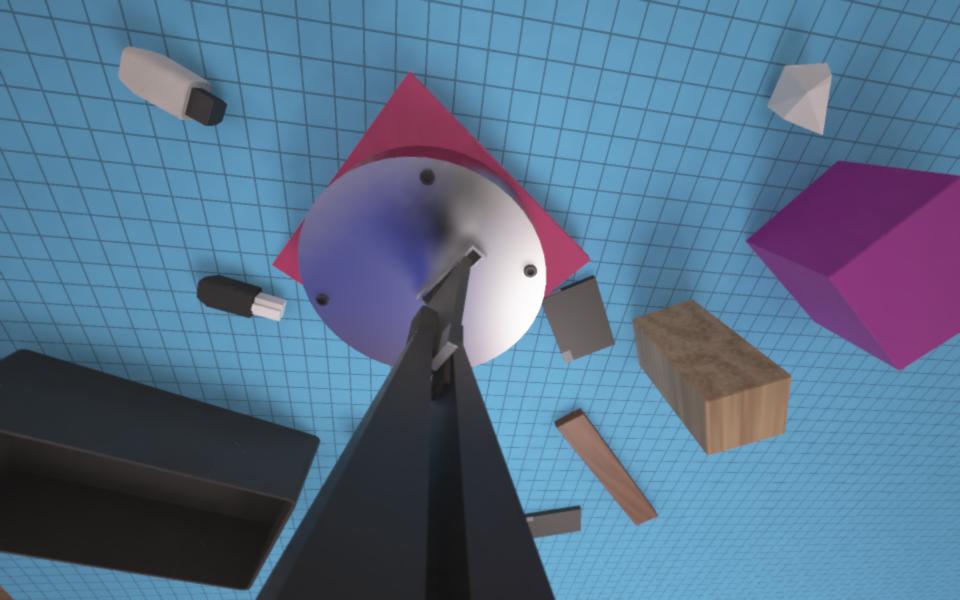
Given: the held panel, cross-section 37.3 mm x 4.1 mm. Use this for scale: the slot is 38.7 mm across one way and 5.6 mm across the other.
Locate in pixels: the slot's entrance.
x=450, y=279
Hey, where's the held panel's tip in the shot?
x=447, y=284
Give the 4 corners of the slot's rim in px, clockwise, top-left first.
x=421, y=300, x=472, y=250, x=481, y=258, x=429, y=306
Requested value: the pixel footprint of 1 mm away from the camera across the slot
1.7
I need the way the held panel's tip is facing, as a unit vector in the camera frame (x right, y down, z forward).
[0.06, -0.60, 0.80]
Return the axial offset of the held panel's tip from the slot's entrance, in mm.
2.9 mm
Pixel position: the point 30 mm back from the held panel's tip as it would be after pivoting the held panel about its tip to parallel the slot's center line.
x=441, y=321
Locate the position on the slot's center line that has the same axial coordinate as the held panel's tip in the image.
x=449, y=282
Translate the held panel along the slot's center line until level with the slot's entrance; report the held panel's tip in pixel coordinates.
x=448, y=281
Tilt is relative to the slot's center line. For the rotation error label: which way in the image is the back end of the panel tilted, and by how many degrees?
Left, 2.4°
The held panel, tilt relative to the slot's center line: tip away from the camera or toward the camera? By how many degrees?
Toward, 3.9°
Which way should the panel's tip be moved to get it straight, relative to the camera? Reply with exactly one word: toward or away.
away
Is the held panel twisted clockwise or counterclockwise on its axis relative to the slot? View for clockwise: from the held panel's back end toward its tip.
Counterclockwise
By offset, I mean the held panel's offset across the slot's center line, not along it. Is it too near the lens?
No
